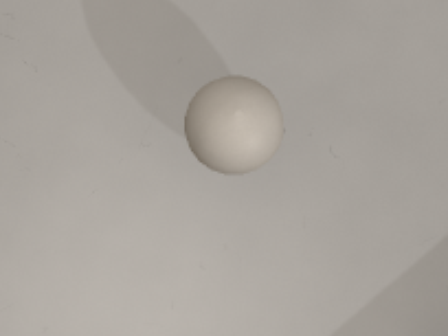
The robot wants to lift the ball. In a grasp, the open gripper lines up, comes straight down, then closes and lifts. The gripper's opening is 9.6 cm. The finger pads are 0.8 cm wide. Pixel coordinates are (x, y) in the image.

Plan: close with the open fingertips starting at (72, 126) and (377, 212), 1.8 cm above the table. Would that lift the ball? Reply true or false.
false
